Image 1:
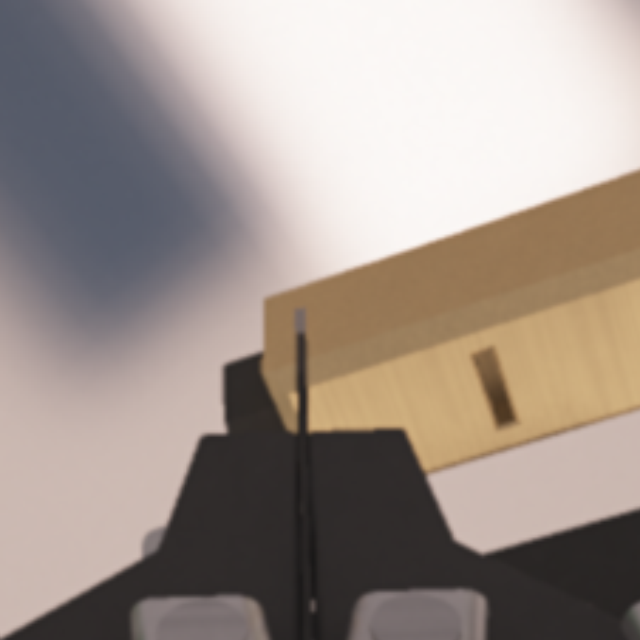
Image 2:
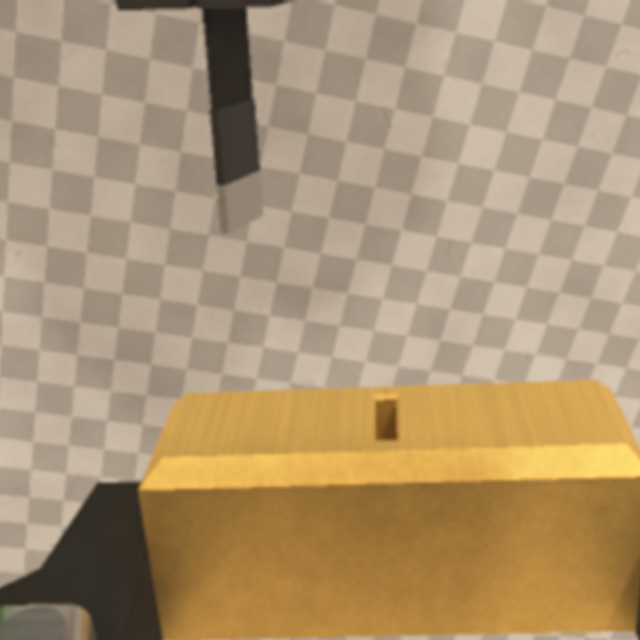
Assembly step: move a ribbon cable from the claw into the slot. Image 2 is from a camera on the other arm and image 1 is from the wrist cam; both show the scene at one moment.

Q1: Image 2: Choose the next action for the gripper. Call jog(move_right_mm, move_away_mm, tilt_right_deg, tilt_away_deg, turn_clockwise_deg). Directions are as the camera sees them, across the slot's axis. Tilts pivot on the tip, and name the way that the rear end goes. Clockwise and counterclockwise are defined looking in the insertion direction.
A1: jog(11.0, -17.0, -1, -2, -19)

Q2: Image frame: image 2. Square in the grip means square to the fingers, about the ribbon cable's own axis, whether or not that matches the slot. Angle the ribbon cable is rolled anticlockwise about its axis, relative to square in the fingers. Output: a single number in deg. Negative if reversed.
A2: 0
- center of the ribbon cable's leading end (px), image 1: (301, 350)
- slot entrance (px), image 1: (495, 389)
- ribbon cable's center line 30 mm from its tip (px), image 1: (307, 592)
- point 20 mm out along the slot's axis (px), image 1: (529, 528)
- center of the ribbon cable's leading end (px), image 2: (242, 224)
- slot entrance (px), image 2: (386, 416)
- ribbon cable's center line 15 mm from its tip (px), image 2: (227, 38)
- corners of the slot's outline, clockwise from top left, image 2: (375, 396), (395, 395), (397, 438), (375, 439)
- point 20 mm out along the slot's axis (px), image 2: (378, 158)
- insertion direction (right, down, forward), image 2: [0.05, 0.86, 0.50]
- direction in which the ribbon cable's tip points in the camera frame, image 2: [0.04, 0.88, 0.47]
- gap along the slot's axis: 11.6 mm
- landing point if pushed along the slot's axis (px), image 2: (254, 347)
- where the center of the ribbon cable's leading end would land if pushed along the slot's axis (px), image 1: (299, 280)

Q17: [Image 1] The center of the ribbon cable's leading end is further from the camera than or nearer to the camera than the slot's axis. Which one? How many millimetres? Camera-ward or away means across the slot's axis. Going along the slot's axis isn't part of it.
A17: nearer, 13.6 mm

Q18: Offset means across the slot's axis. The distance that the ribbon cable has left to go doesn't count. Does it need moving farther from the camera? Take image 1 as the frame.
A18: Yes.
